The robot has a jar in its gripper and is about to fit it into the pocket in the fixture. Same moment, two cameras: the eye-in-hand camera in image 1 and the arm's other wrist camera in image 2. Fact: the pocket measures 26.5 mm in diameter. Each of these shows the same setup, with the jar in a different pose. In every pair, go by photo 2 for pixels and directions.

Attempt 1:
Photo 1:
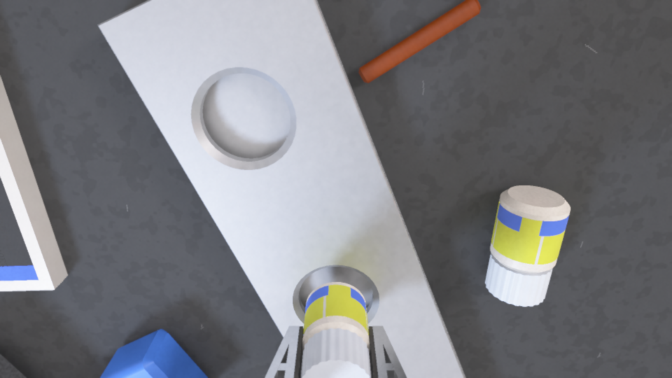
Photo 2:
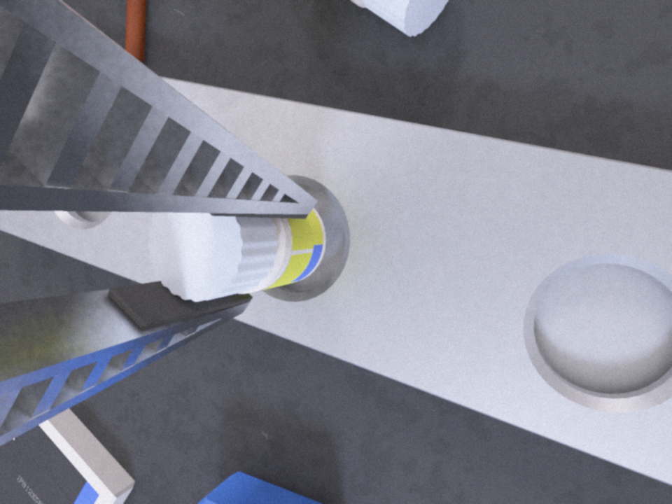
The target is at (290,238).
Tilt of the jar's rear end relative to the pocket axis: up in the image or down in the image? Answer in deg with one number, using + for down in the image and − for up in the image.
0
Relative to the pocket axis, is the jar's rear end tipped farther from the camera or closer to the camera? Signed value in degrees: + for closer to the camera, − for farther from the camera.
0
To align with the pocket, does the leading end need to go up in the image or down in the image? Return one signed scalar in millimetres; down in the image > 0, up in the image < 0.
0.0
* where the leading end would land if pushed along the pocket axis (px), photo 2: (290,238)
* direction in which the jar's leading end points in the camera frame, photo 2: [0.37, -0.05, 0.93]
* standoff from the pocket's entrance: 0.7 mm

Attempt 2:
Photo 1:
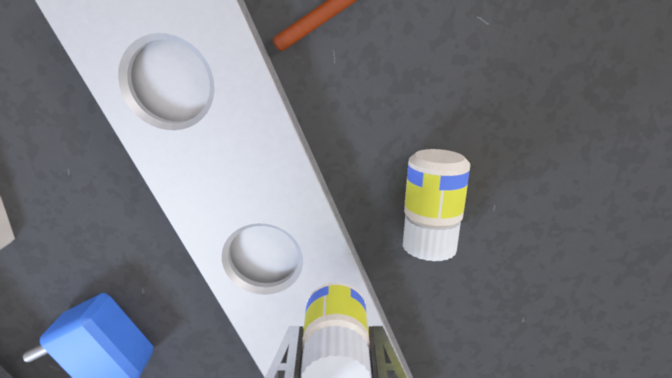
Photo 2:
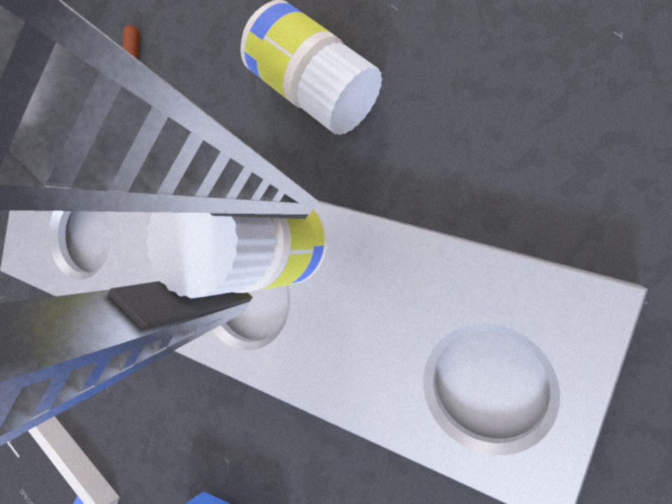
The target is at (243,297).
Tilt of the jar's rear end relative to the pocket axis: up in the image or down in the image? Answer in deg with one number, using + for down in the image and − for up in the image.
0
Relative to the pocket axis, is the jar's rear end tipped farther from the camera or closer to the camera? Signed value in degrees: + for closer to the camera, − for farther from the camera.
0
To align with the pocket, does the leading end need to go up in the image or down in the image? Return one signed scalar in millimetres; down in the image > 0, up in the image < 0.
13.4
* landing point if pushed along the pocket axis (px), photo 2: (318,240)
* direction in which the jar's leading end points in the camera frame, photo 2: [0.40, -0.02, 0.92]
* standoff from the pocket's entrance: 14.7 mm

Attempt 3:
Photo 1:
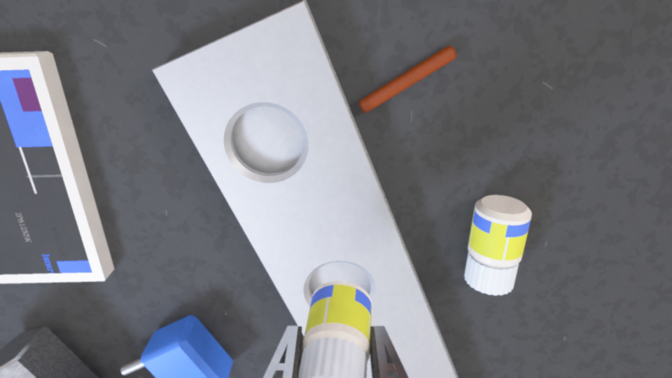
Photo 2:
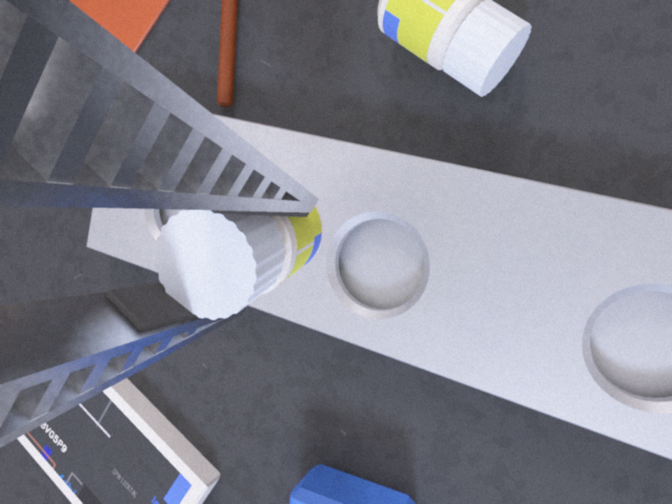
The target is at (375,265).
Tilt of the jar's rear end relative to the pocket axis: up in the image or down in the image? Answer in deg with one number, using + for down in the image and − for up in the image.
11
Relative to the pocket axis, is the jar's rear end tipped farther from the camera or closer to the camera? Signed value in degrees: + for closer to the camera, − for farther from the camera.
3
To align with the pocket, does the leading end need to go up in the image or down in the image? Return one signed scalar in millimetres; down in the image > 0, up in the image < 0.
13.3
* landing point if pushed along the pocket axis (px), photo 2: (329,224)
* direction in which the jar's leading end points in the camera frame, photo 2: [0.29, -0.24, 0.93]
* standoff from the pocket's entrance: 27.7 mm

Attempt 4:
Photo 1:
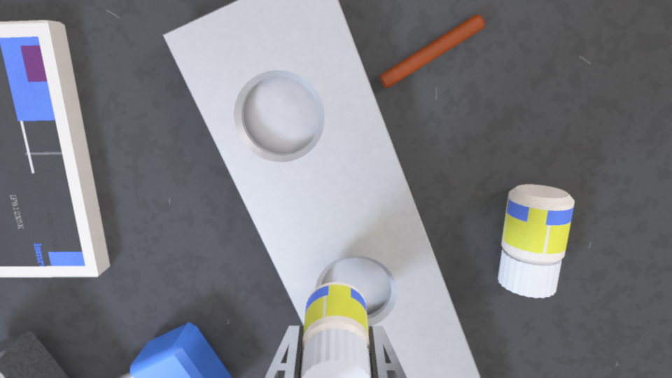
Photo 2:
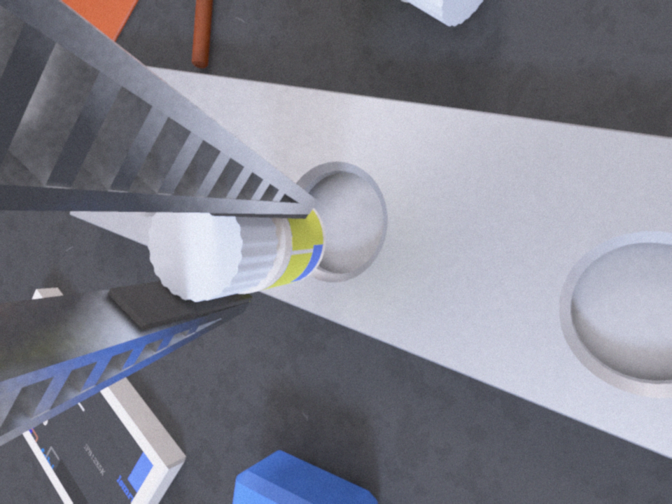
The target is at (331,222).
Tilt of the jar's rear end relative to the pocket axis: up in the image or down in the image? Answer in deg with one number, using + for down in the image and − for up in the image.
2
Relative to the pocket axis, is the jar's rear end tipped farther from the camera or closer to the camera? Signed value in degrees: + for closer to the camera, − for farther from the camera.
8
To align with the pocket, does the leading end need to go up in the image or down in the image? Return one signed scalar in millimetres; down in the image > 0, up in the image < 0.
-4.9
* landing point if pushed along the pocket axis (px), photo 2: (312,239)
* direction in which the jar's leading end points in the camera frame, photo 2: [0.37, -0.05, 0.93]
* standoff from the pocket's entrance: 10.4 mm
